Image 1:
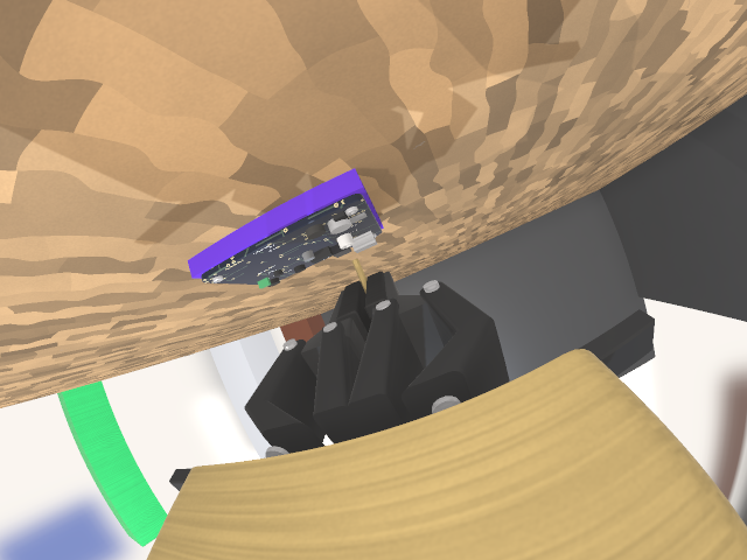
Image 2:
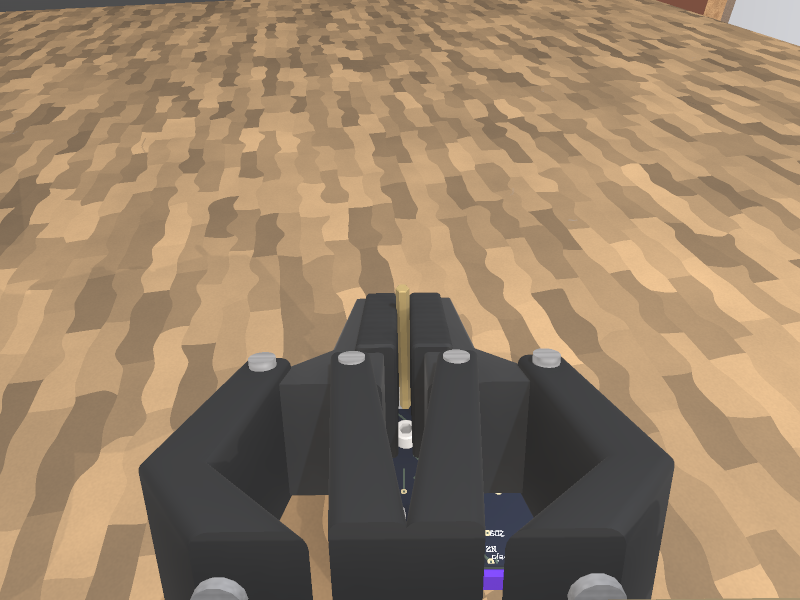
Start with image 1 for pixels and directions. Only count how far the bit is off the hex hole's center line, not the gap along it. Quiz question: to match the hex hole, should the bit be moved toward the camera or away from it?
Toward it

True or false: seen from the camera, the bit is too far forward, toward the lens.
False

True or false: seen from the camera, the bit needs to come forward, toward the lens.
True
